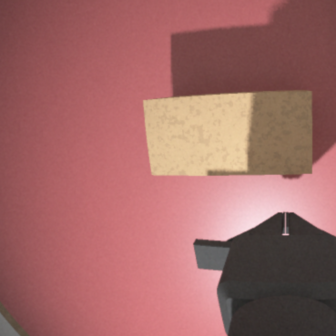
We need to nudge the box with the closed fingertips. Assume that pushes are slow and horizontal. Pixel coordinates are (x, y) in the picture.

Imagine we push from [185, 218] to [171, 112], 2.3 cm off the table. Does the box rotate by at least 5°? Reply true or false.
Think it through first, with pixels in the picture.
In the picture, it goes mostly up.
The center of mass is at [231, 129].
The push's line passes left of the center of mass.
Pushing up, left of the center of mass, turns it clockwise.
Answer: true
